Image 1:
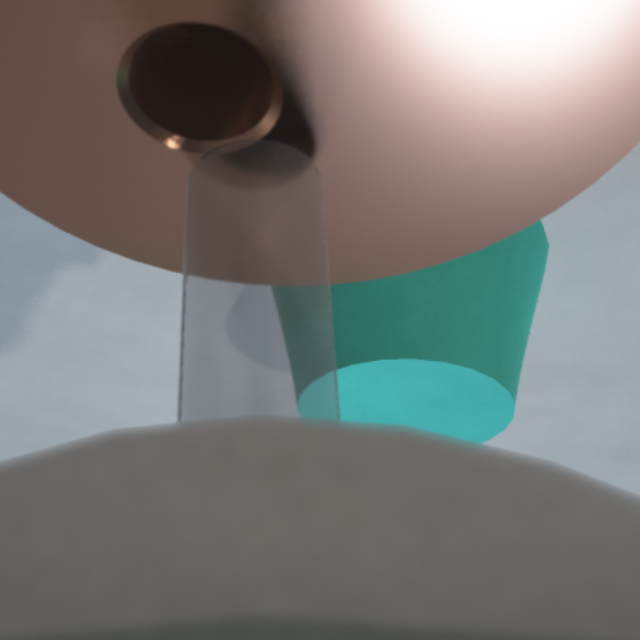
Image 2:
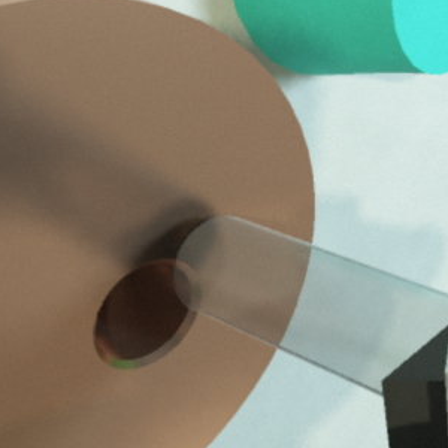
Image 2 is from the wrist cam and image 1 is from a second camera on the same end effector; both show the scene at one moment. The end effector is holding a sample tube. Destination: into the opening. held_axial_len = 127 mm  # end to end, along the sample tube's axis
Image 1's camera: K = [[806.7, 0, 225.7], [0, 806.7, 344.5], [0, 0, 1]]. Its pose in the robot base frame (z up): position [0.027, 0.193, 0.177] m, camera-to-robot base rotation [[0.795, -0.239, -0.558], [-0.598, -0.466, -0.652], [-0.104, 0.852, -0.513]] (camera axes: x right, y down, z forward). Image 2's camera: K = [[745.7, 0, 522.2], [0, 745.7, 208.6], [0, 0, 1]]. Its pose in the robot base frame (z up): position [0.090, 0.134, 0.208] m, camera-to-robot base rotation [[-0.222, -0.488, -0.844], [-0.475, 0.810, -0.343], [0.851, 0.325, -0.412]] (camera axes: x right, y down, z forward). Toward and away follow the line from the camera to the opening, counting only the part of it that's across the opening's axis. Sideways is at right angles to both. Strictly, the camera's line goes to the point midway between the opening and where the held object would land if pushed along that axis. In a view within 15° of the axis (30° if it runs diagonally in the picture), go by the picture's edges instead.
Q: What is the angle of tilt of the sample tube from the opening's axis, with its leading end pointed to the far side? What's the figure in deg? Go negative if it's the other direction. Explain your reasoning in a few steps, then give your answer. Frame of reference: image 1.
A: If it were straight, the sample tube would be seen about 48° from end-on
It's seen about 47° from end-on
Its back end leans 48 - 47 = 1° to the near side, so its leading end points to the far side
Answer: 1
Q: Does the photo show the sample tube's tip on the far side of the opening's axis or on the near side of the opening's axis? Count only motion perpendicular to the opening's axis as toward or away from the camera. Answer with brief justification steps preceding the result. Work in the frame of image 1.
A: Image 1: leading end at (254, 184), opening at (199, 93)
Image 2: leading end at (215, 262), opening at (150, 314)
Let g be the gap along the axis, d the offset away from image 1's camera, and s the offset to the right in image 1
s ≈ 10.1 mm
In image 1 it looks 11.7 mm out along the axis: 0.67 g + 0.74 d - 0.04 s = 11.7
In image 2 it looks -15.3 mm across the axis (down is positive): -0.74 d - 0.67 s = -15.3
Solving: g = 5.3 mm, d = 11.5 mm
Answer: far side
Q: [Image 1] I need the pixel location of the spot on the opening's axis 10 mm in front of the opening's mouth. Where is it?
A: (190, 142)
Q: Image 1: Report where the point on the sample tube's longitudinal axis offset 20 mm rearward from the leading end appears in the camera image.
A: (256, 288)
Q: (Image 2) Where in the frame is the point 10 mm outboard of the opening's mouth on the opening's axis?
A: (182, 333)
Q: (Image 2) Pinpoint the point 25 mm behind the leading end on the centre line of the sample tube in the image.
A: (299, 297)
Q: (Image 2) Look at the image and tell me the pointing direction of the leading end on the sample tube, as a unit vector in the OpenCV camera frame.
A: [-0.85, -0.24, 0.46]
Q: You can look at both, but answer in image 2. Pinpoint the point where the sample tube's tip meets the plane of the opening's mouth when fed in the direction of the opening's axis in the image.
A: (197, 253)
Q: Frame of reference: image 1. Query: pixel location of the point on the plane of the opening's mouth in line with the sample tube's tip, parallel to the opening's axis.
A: (257, 158)
